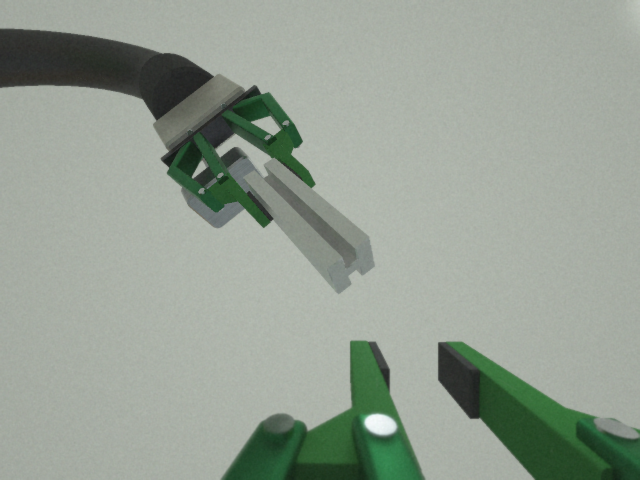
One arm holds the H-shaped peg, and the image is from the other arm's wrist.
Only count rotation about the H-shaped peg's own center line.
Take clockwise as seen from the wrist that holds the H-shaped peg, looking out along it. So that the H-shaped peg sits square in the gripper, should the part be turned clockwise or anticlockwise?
clockwise

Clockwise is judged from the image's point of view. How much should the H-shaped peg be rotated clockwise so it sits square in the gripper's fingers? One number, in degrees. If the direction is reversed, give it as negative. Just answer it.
-8

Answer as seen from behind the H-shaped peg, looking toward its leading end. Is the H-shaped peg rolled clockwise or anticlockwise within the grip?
anticlockwise

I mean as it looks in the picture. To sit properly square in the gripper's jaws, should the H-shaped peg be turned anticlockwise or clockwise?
anticlockwise
